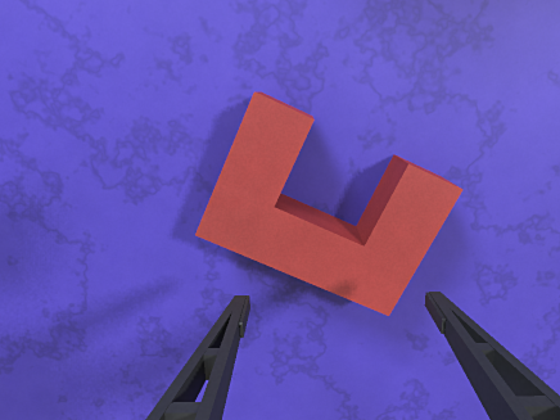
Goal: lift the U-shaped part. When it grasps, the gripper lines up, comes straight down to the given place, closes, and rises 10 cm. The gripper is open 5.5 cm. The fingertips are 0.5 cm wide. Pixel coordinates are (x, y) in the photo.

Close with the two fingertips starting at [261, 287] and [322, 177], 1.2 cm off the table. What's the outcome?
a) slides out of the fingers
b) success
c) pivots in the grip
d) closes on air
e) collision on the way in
b
